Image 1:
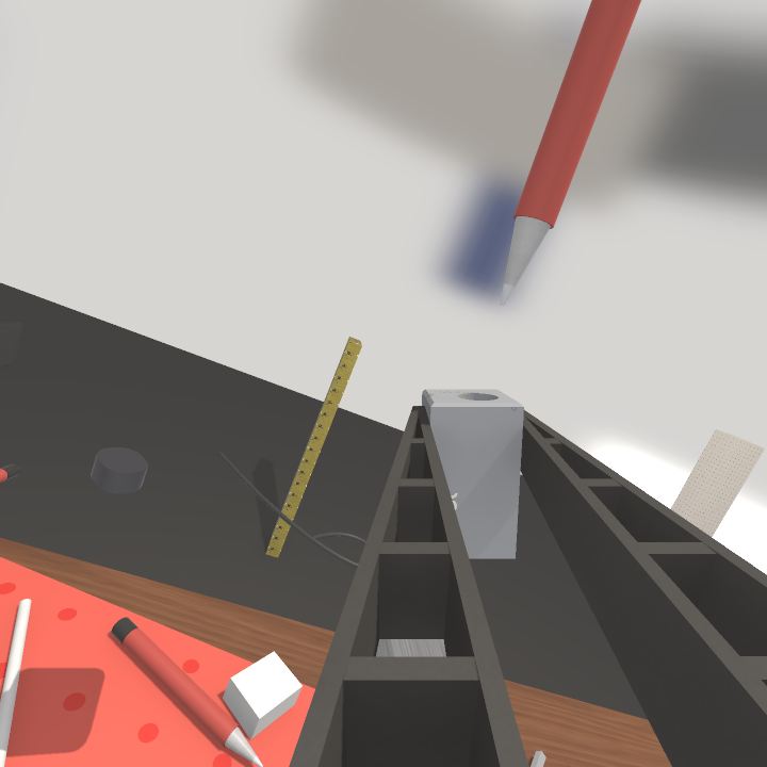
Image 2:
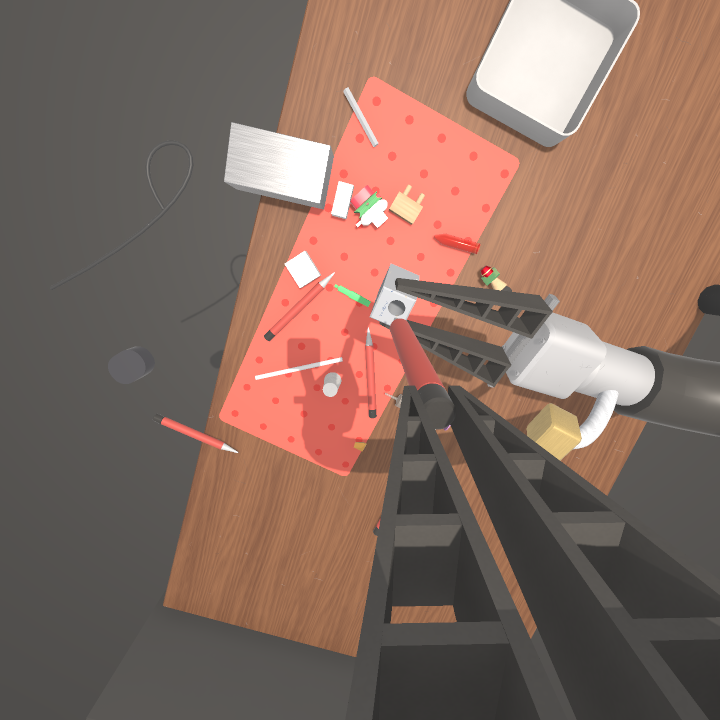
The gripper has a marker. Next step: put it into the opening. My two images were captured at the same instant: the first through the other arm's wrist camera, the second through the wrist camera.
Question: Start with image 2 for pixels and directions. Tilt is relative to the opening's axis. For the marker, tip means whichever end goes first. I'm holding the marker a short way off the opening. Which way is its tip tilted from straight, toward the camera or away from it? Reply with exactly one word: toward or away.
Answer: away
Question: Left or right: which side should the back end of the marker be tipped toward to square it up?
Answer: Left
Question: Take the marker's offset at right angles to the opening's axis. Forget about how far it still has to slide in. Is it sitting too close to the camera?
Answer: Yes
